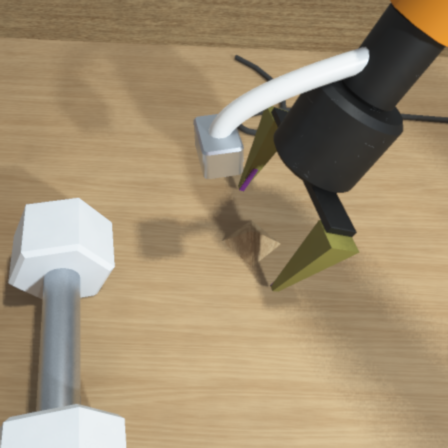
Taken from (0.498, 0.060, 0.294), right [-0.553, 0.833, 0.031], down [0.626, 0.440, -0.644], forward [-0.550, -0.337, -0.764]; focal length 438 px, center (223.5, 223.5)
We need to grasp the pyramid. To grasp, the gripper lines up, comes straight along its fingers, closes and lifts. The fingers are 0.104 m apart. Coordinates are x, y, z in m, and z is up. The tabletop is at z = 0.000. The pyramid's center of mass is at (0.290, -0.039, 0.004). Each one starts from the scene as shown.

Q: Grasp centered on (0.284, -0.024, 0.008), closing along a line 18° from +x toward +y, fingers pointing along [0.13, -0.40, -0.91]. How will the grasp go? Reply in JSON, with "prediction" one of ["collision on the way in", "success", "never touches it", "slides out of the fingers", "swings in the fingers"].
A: {"prediction": "never touches it"}

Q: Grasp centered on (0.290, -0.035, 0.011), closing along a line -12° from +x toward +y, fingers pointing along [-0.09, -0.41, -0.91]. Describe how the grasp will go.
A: It slips out as the fingers close.
